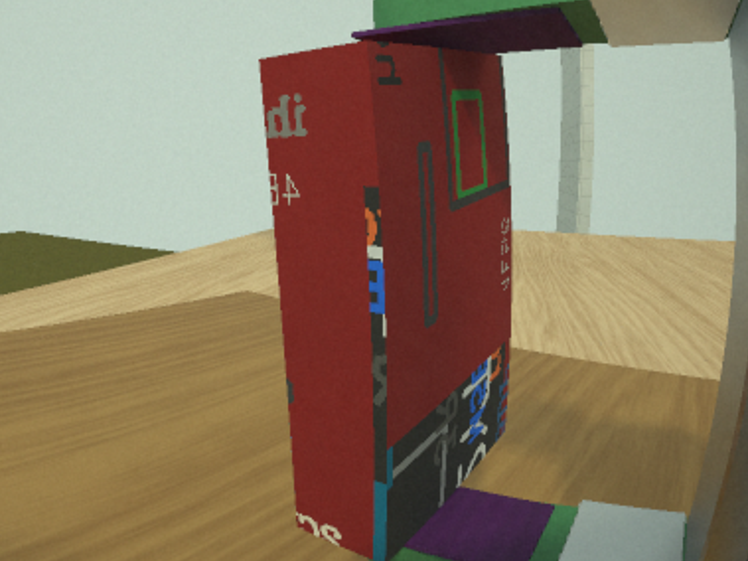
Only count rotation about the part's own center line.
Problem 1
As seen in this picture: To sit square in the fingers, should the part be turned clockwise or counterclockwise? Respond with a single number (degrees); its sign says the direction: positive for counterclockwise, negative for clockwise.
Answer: -8
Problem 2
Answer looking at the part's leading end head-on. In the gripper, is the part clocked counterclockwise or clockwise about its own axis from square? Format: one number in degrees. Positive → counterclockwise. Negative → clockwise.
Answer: -8
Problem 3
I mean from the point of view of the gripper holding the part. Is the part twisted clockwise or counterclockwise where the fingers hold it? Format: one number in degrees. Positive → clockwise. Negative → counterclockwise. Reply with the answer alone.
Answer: -8
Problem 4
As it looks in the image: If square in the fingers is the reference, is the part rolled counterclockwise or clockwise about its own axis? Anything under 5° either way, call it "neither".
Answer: Counterclockwise
